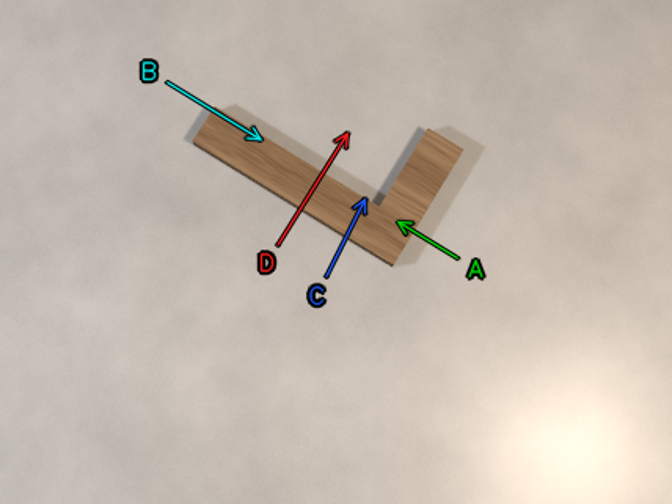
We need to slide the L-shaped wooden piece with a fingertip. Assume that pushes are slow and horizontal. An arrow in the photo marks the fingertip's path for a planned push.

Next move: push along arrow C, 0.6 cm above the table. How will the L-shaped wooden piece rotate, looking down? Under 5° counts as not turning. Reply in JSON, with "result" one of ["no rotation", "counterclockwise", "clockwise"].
{"result": "counterclockwise"}

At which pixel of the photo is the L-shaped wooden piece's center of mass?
(336, 184)

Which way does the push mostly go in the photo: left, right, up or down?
up

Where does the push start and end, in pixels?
From (326, 276) to (364, 199)
